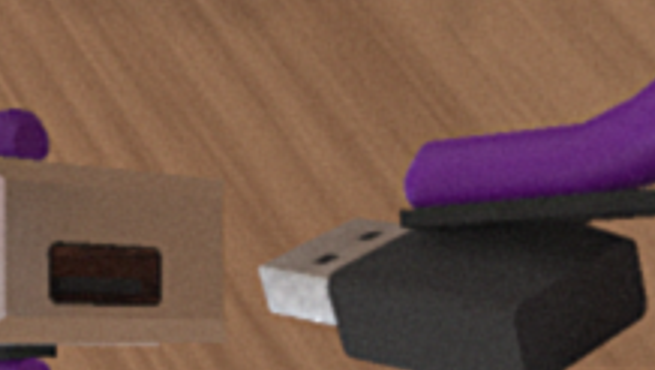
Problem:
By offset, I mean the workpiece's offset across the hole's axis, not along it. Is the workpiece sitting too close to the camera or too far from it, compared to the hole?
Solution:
Too far
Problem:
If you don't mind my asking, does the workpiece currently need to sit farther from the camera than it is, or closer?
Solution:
closer
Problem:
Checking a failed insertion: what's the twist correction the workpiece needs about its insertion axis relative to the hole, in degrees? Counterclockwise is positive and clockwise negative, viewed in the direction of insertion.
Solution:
-25°
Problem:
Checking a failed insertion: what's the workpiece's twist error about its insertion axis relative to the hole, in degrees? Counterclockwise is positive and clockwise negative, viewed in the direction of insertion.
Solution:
25°
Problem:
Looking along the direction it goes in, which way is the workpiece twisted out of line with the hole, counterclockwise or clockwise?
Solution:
It's twisted 25° counterclockwise out of line.
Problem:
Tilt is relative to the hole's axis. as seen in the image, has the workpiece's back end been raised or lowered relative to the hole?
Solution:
it's been lowered.
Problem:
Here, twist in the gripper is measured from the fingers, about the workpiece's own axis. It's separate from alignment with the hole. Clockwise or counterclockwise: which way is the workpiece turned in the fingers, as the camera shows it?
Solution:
counterclockwise
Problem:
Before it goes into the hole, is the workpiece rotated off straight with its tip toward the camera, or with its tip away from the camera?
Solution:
It's rotated with its tip away from the camera.
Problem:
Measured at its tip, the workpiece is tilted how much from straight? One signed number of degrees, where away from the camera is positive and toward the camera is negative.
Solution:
+4°
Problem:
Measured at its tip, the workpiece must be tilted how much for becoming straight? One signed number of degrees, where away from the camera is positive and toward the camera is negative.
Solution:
-4°
